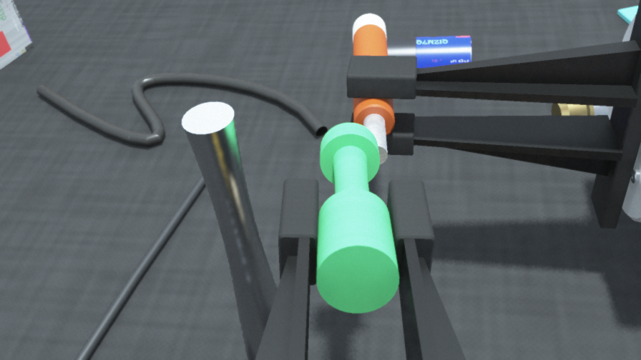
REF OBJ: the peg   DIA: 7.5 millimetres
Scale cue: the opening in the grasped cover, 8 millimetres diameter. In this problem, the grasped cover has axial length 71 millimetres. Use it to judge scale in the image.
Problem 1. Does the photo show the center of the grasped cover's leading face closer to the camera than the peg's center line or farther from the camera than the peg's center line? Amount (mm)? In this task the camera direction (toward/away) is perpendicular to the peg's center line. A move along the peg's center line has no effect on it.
3.7 mm closer
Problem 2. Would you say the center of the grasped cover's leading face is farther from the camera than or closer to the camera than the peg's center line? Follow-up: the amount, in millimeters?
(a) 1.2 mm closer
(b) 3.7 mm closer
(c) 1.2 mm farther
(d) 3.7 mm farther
b
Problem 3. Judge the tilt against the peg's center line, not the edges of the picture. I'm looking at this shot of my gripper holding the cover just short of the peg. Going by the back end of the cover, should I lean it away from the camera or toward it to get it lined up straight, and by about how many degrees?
Away from the camera, 8°
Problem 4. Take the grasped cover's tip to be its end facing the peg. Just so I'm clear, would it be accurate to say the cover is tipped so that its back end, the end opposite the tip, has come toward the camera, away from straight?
Yes
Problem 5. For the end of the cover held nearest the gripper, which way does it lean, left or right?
right
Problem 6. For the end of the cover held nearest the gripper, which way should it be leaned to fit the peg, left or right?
left
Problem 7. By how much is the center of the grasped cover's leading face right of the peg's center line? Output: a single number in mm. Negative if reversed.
-8.5
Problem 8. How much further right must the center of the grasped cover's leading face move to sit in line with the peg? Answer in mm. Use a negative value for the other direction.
8.5
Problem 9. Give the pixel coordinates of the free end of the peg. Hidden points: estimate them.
[375, 155]
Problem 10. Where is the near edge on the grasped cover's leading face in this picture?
[348, 122]
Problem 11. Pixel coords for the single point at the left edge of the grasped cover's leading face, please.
[320, 150]
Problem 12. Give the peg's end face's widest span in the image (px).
23
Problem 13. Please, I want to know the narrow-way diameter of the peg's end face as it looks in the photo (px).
19
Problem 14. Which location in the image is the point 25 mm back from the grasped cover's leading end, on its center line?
[351, 185]
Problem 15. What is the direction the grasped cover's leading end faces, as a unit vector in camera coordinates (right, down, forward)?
[0.01, -0.46, 0.89]
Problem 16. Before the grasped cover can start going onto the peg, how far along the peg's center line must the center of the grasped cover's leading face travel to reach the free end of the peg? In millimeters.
1.5 mm
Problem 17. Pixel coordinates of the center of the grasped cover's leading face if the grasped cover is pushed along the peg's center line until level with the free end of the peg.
[349, 146]
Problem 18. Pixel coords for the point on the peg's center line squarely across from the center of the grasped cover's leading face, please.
[376, 158]
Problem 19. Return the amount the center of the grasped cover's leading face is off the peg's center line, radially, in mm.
9.3
